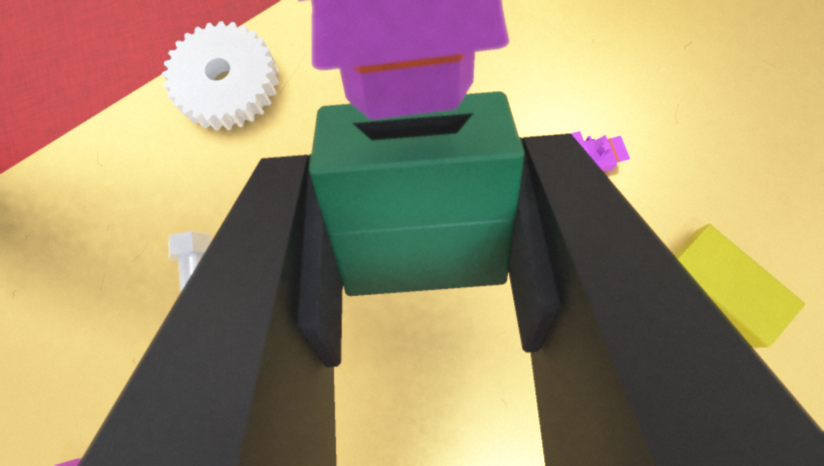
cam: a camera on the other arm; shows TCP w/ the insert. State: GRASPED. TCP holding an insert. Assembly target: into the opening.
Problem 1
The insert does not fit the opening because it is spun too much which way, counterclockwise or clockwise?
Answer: counterclockwise

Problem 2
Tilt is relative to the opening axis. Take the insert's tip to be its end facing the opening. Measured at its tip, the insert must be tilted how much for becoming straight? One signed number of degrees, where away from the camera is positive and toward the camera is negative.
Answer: -6°

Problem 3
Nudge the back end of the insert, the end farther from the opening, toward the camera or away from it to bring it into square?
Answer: Away from it

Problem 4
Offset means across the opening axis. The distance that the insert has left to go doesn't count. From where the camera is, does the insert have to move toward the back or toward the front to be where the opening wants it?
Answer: back
